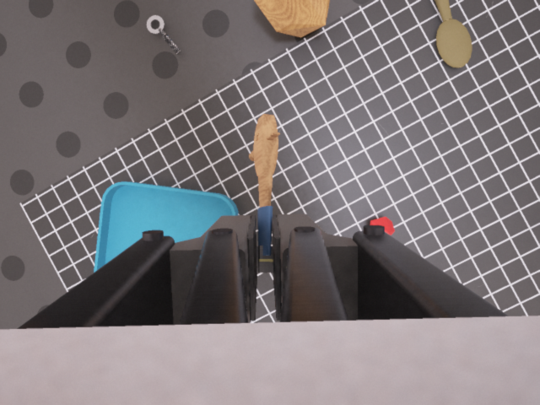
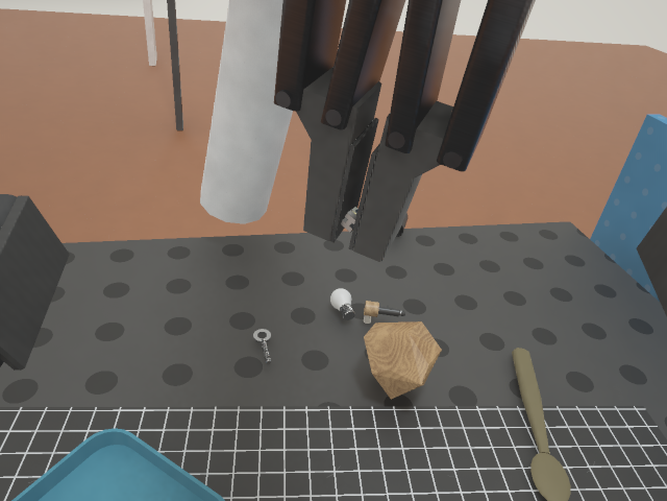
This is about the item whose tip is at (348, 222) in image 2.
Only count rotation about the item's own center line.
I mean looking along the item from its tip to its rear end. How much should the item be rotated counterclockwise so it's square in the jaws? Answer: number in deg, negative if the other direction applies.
19
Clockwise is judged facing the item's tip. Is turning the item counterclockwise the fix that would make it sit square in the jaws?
yes
